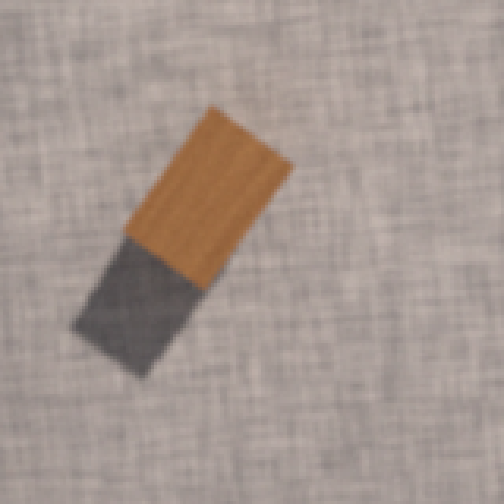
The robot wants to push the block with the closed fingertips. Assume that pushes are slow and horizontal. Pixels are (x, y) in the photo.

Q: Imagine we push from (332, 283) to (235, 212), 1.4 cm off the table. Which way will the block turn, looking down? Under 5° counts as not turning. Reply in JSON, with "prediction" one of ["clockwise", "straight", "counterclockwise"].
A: {"prediction": "straight"}
